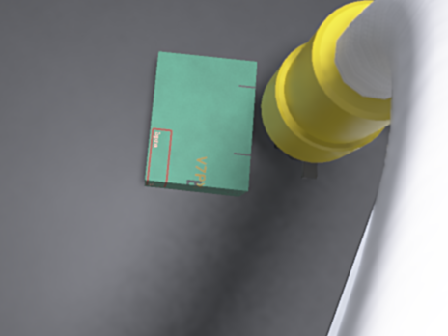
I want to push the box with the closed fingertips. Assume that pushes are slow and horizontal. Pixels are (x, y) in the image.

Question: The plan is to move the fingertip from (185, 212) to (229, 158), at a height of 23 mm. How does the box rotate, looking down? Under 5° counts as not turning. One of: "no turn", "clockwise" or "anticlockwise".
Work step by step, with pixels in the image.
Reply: In the image, it goes mostly up.
The center of mass is at (199, 125).
The push's line passes right of the center of mass.
Pushing up, right of the center of mass, turns it counterclockwise.
Answer: anticlockwise
